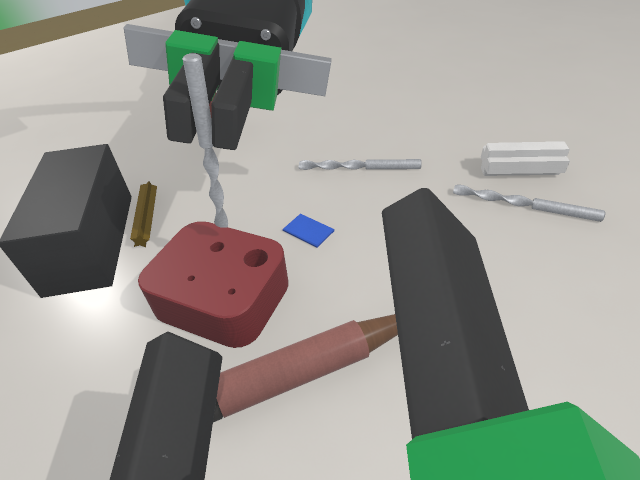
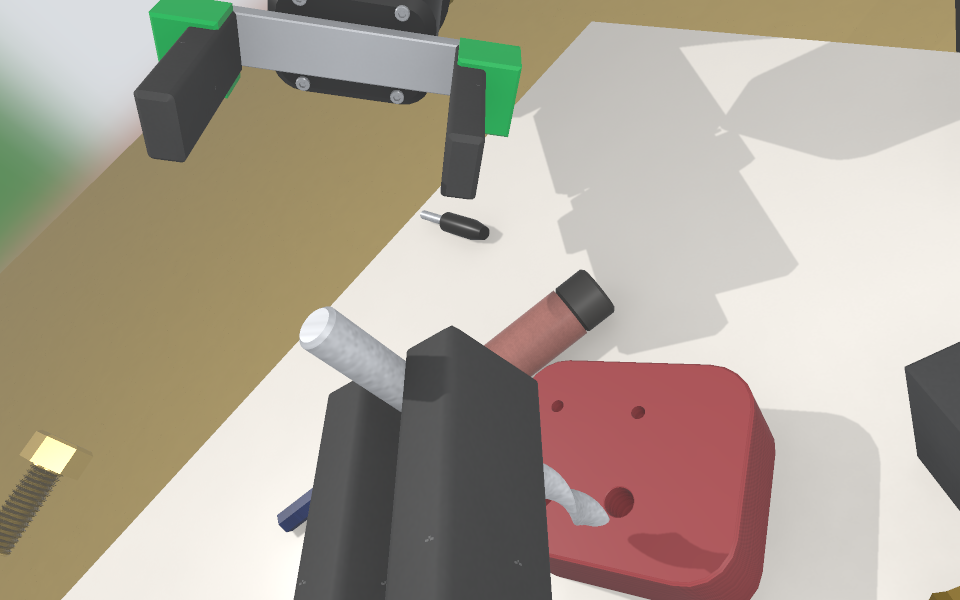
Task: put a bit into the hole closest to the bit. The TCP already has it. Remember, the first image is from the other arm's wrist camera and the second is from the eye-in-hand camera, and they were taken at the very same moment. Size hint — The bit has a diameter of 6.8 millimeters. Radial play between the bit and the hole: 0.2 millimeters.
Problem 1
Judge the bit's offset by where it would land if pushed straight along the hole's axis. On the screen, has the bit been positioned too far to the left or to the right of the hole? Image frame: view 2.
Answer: It has been positioned too far to the left.
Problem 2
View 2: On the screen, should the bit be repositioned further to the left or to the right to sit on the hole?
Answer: It should be repositioned further to the right.
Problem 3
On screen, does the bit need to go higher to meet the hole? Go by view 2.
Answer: Yes
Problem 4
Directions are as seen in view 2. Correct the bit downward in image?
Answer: No
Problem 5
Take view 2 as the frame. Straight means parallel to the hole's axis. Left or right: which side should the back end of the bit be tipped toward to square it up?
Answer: Right
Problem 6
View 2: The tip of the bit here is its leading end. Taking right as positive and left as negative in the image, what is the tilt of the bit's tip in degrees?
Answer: 4°
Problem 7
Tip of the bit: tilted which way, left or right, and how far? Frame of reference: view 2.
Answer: 4° to the right
